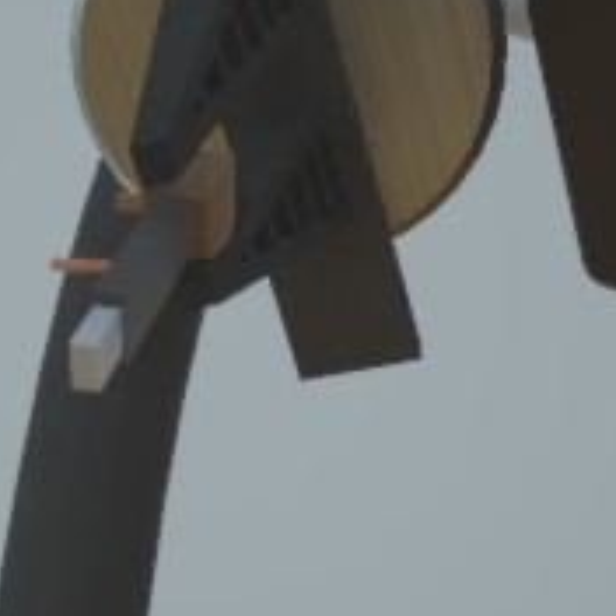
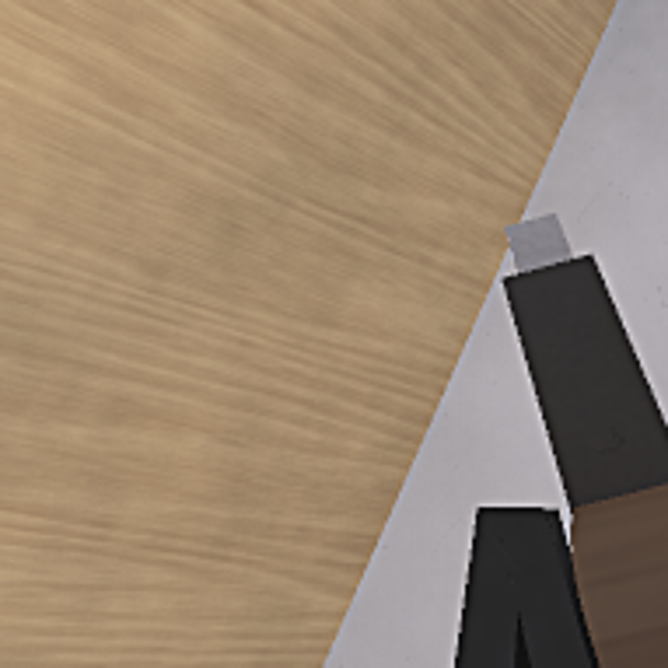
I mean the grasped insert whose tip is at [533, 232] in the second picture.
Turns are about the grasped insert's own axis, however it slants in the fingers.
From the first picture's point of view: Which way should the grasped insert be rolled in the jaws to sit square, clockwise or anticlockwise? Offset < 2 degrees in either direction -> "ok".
Anticlockwise
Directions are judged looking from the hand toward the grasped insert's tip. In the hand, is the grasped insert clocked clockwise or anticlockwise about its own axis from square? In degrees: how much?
Anticlockwise, 17.2 degrees
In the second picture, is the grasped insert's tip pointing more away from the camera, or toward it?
Away
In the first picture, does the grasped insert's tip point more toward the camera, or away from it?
Toward
